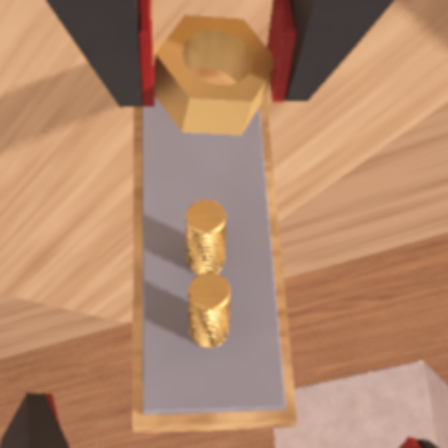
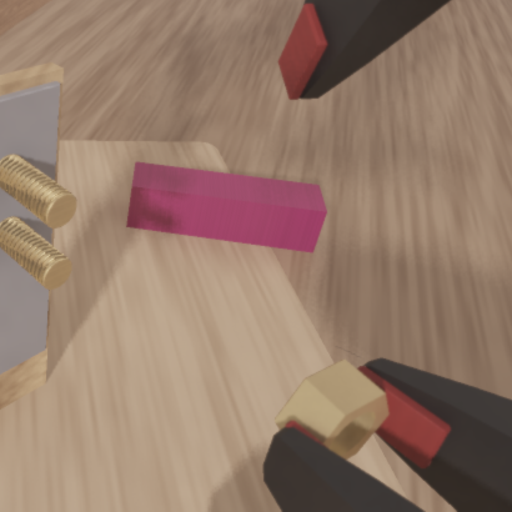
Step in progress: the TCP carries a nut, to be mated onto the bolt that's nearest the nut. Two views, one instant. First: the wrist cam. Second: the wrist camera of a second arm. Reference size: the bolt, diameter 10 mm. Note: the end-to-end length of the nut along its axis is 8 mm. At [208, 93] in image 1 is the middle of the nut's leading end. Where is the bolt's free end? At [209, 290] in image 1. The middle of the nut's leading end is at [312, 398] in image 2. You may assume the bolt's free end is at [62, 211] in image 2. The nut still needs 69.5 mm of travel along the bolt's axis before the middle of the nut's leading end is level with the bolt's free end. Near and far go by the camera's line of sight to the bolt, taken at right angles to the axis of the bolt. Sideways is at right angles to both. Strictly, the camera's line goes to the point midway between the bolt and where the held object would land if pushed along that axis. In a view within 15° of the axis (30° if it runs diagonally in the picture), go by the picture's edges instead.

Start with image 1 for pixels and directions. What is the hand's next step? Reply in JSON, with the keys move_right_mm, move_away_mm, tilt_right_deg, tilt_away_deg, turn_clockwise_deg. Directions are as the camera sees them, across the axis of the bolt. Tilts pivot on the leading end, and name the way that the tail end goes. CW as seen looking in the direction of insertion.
{"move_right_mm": 0.6, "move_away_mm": -0.3, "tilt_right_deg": -9, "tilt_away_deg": 0, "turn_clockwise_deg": 0}

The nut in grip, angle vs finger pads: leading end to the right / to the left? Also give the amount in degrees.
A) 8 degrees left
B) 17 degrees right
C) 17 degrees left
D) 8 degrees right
A
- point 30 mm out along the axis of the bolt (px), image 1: [210, 223]
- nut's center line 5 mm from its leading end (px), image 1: [213, 72]
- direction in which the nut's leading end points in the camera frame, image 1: [-0.15, 0.49, 0.86]
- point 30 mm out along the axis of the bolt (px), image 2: [150, 277]
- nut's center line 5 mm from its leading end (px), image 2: [334, 420]
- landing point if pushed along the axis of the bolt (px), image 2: [64, 211]
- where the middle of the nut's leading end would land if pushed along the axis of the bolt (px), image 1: [206, 289]
